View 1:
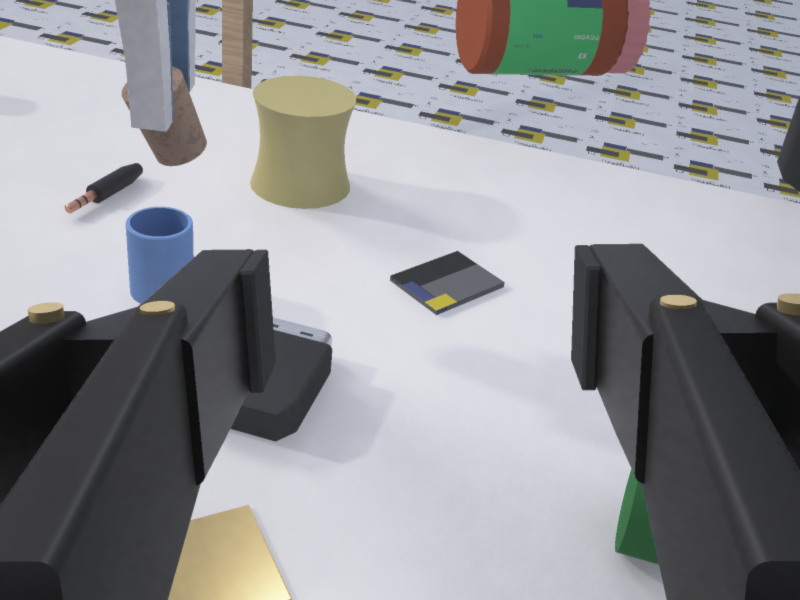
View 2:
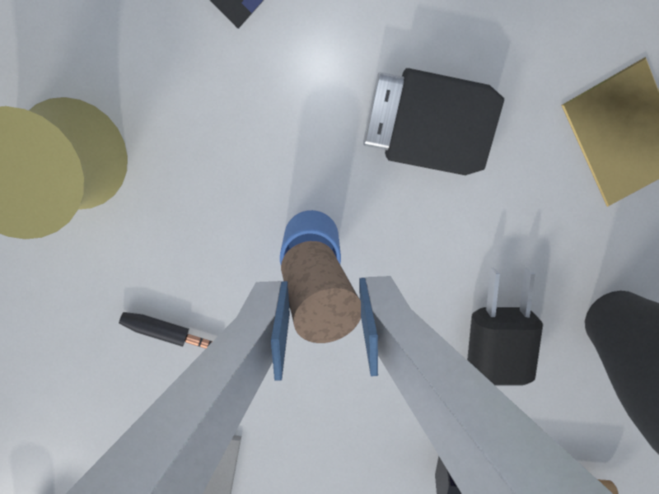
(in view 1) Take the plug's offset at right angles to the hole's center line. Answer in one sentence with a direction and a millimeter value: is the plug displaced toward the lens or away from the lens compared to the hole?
It is displaced 2.1 mm toward the lens.

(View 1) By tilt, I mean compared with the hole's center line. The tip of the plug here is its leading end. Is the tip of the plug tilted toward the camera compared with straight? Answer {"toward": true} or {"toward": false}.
{"toward": false}

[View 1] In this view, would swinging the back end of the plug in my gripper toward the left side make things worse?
Yes

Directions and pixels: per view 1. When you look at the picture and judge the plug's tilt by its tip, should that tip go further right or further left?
The tip should go further left.

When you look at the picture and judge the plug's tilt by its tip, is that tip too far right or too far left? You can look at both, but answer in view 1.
The tip is too far right.

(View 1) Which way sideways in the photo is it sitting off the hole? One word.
right
